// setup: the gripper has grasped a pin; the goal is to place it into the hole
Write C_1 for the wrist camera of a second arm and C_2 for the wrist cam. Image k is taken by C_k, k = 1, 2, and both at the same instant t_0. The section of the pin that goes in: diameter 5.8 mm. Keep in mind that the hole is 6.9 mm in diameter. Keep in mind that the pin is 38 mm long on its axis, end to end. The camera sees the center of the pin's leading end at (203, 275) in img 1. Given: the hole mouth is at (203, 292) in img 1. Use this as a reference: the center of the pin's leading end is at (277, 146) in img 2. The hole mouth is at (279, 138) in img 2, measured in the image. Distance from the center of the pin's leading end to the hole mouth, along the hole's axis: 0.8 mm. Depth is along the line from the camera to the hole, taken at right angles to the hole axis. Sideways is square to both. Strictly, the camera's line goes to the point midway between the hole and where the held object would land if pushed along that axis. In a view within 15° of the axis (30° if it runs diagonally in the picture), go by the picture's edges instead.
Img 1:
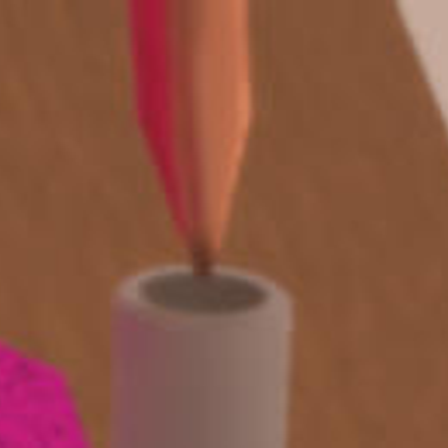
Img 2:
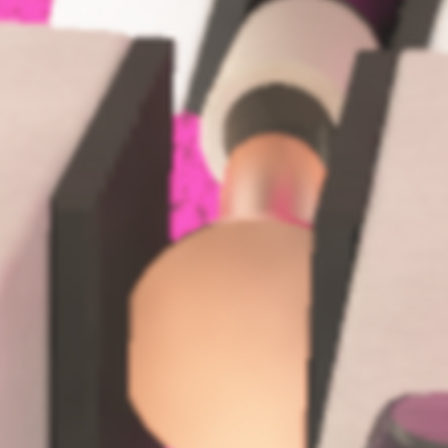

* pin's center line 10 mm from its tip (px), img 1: (192, 89)
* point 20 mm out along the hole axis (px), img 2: (233, 257)
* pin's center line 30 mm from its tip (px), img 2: (263, 298)
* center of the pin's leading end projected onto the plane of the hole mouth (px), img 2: (278, 142)
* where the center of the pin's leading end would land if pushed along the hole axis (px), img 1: (203, 290)
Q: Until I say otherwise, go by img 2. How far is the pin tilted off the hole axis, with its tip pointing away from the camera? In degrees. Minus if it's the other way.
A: +6
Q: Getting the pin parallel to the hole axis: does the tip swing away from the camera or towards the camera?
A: towards
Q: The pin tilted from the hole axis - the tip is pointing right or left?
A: left
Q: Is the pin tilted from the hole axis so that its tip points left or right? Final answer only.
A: left
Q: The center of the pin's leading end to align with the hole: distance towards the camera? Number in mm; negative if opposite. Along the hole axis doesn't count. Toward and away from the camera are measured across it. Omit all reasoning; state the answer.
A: +0.3
